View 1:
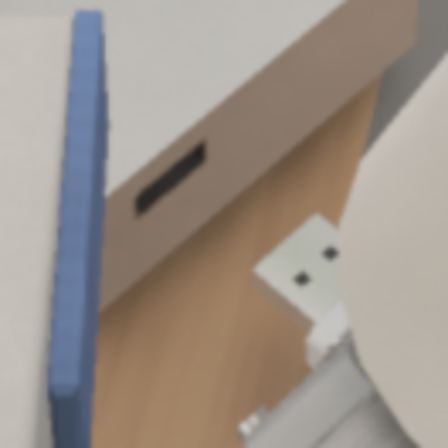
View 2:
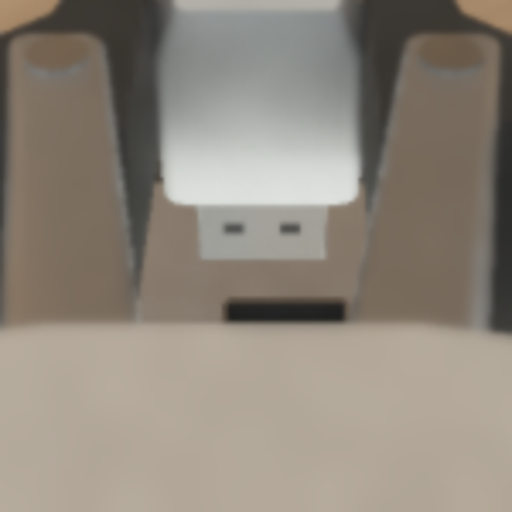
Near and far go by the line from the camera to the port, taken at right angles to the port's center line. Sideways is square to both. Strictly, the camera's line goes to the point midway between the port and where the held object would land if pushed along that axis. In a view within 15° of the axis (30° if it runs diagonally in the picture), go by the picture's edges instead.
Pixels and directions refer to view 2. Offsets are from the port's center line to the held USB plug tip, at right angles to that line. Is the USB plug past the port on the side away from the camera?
No

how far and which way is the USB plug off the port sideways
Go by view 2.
2.2 mm left
